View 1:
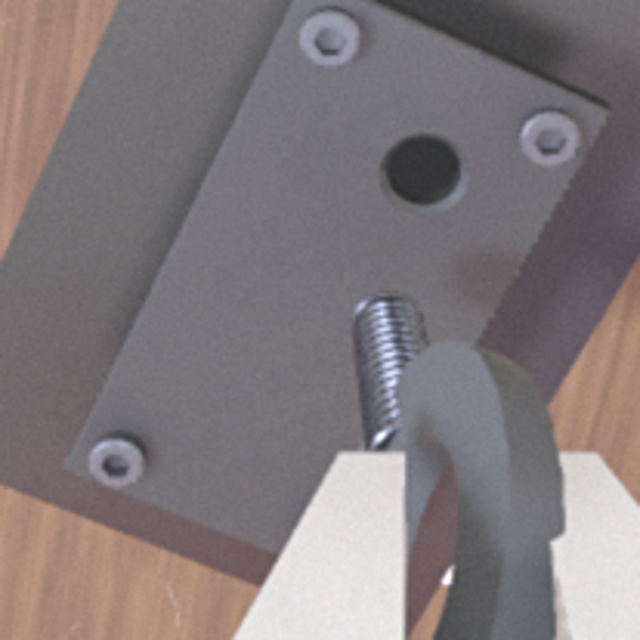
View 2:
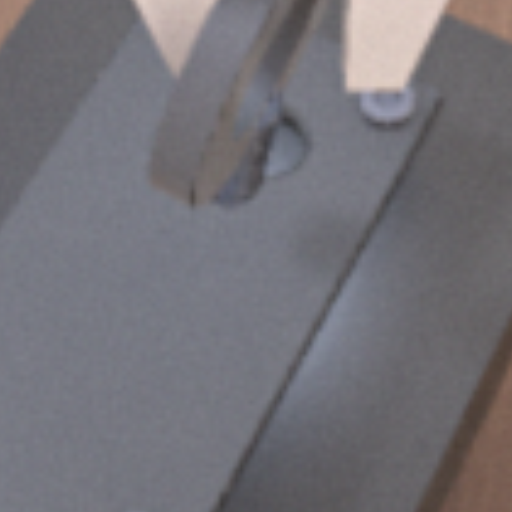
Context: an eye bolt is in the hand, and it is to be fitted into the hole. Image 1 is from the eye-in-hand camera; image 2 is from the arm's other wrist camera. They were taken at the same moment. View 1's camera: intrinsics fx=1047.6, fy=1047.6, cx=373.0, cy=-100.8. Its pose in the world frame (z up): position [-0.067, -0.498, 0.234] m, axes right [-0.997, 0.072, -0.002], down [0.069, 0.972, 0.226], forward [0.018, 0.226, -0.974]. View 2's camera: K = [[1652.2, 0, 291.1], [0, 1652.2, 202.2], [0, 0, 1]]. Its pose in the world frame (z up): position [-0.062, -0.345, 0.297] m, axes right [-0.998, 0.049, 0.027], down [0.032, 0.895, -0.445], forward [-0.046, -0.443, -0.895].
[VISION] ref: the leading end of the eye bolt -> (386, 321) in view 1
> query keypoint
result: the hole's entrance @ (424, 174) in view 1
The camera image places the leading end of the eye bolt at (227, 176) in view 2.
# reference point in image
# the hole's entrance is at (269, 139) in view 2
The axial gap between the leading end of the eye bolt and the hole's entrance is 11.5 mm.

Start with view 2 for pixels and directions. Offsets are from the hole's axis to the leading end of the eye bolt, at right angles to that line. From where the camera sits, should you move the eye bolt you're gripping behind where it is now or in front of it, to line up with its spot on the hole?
Behind
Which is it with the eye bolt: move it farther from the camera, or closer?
Move it farther from the camera, 11.0 mm.
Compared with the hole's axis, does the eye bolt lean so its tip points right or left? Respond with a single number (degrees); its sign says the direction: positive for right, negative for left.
-6
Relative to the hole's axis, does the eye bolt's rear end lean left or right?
right
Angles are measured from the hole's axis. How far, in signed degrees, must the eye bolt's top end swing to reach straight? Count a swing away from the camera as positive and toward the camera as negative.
+2°
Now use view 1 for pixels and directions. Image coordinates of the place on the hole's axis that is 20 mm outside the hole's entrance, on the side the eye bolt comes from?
(433, 274)
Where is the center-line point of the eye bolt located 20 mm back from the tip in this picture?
(411, 467)
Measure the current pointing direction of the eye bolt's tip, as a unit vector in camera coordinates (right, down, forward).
[-0.10, -0.26, 0.96]
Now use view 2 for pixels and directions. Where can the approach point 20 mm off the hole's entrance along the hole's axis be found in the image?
(271, 51)
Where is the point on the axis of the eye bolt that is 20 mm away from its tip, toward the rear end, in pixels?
(246, 92)
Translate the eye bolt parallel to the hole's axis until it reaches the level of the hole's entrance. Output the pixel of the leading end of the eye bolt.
(228, 221)
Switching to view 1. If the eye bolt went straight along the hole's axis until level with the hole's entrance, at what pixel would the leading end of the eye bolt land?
(385, 260)
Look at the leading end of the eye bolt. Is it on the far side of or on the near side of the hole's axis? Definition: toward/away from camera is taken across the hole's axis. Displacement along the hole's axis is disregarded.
far side
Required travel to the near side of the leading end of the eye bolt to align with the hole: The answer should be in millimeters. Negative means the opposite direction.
10.9
